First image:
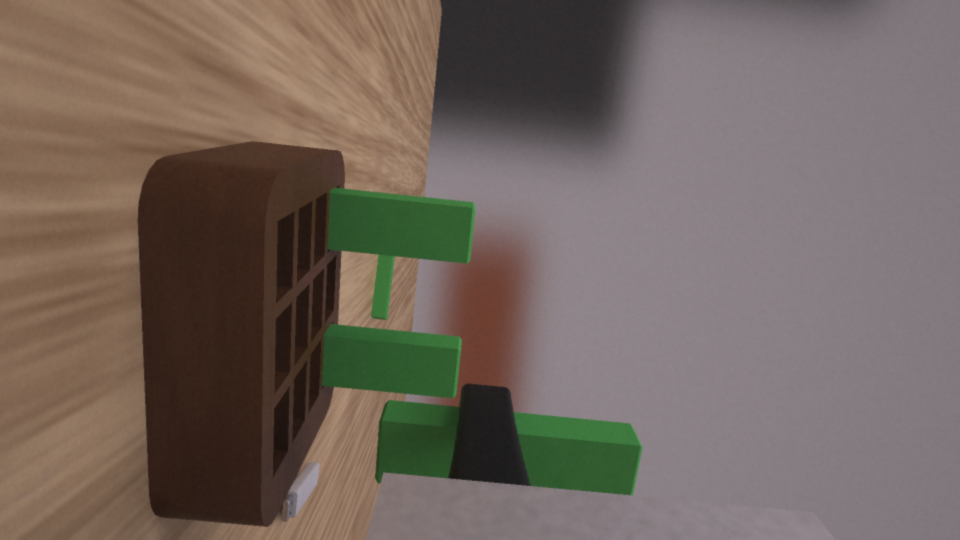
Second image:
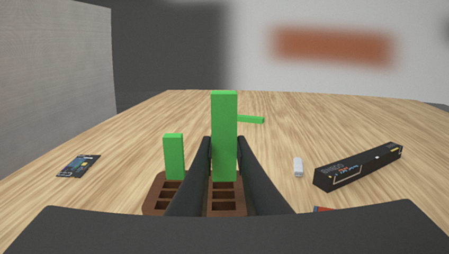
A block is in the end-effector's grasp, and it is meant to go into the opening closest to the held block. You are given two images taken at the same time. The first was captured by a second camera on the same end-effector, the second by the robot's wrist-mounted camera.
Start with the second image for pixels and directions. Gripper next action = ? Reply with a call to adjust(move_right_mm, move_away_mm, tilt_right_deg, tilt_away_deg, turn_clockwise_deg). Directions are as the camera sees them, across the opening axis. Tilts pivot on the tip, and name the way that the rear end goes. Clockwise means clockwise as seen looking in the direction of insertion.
adjust(-0.2, -0.2, 0, 0, 0)
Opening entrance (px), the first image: (281, 431)
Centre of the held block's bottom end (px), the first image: (379, 440)
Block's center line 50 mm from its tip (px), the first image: (597, 461)
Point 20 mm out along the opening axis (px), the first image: (369, 439)
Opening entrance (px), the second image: (223, 205)
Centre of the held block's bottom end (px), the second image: (224, 178)
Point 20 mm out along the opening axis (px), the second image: (223, 181)
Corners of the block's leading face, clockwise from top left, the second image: (213, 175), (234, 175), (234, 181), (213, 181)
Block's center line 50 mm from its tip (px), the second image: (223, 105)
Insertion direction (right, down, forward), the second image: [0.01, 0.96, 0.29]
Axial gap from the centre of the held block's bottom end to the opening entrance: 22.2 mm
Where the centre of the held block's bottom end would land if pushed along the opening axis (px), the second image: (224, 205)
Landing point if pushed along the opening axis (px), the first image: (281, 431)
